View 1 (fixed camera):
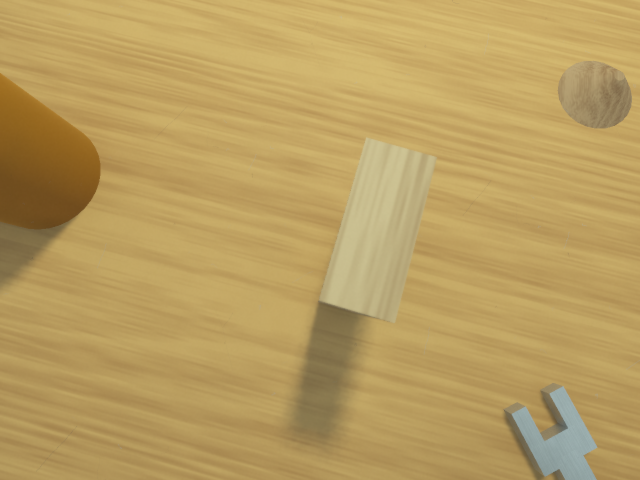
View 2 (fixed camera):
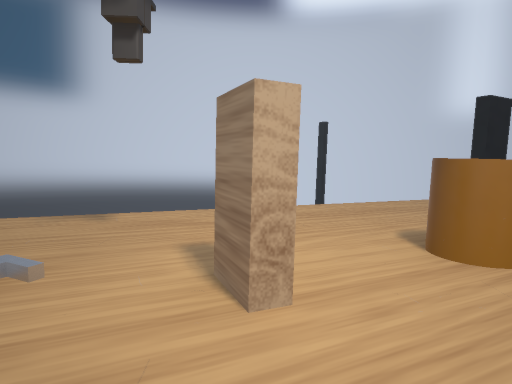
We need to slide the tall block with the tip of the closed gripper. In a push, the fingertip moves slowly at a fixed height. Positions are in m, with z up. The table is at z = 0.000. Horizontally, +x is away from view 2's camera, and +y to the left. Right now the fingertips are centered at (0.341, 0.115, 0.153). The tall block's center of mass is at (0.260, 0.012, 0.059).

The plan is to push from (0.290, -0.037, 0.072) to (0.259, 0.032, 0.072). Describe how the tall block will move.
It starts to tip over.
